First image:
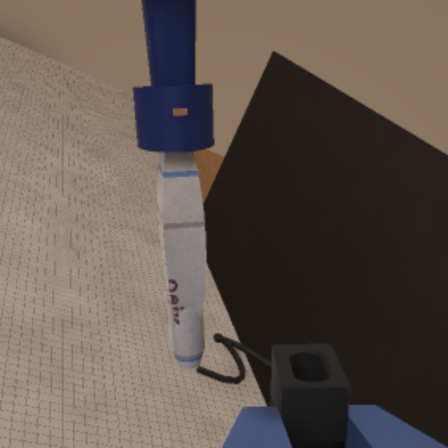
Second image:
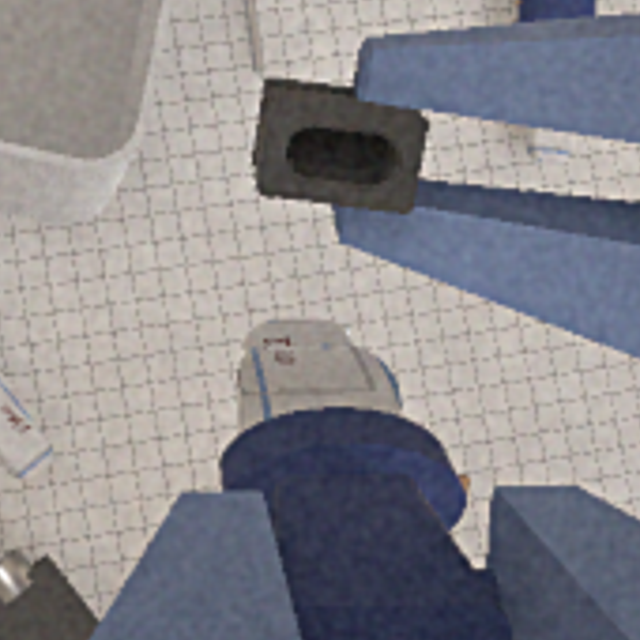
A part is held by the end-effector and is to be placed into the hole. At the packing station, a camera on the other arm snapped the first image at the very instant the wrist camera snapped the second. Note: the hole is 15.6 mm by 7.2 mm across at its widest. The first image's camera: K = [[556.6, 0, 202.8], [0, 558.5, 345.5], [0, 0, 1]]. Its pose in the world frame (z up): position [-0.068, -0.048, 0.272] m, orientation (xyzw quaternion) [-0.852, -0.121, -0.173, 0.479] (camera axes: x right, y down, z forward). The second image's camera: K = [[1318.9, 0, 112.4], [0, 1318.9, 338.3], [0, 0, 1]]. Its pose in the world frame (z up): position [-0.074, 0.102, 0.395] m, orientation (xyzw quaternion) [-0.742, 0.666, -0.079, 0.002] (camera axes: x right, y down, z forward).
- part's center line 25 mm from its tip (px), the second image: [313, 399]
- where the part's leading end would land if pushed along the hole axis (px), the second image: [293, 331]

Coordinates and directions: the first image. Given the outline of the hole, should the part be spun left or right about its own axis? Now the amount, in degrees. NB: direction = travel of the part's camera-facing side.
8 degrees left

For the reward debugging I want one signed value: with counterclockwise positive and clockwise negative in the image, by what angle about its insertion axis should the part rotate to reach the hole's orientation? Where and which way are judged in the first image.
-8°
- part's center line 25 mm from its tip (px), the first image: [181, 247]

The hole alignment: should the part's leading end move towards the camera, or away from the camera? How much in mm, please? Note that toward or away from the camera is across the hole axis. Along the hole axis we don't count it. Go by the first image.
1.2 mm towards

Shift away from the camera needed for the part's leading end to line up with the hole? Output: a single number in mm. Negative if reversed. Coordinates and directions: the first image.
-1.2
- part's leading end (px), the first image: [187, 358]
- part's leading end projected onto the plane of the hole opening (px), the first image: [187, 361]

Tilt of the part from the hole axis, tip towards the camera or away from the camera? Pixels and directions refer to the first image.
away

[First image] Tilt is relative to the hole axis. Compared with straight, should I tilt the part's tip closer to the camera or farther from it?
Closer to the camera.
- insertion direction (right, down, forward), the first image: [0.03, 0.92, 0.39]
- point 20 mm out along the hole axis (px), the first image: [312, 274]
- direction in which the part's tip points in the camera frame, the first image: [0.04, 0.90, 0.43]
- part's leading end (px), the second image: [293, 333]

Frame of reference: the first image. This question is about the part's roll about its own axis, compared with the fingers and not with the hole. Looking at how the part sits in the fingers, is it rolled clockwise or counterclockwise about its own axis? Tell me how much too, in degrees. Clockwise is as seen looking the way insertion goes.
0 degrees
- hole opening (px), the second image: [342, 157]
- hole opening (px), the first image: [308, 364]
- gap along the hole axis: 0.9 mm
